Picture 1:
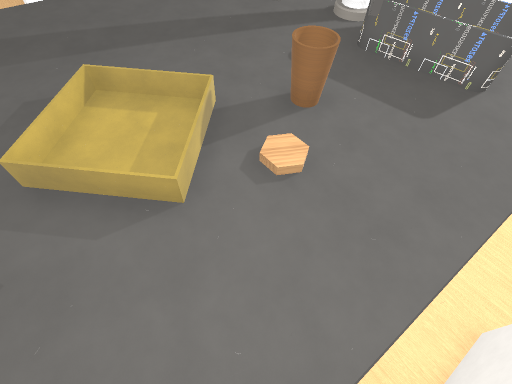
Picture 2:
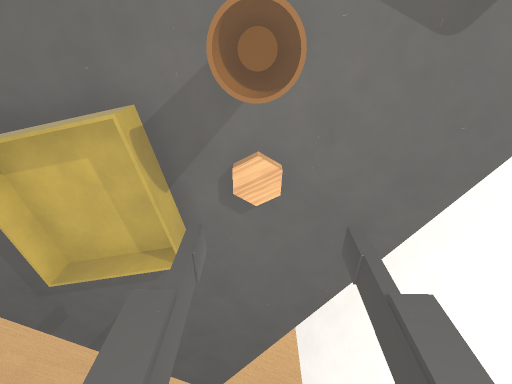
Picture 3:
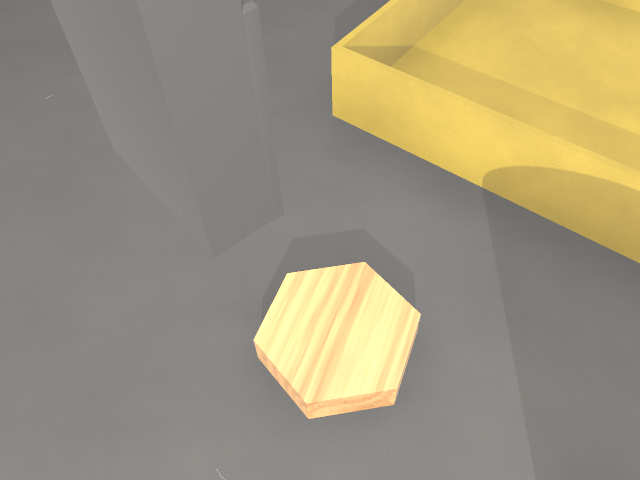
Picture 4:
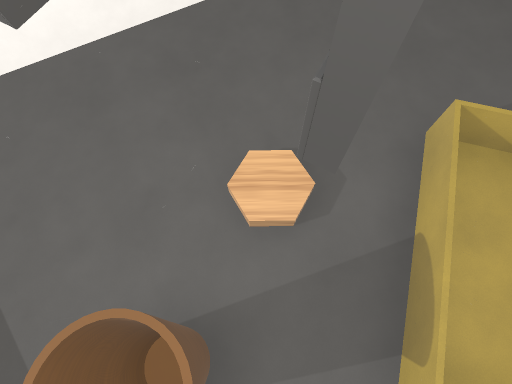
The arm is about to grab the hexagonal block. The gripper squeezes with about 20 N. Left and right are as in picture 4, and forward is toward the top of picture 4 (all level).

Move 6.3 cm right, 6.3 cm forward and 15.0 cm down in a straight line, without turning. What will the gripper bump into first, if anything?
Nothing
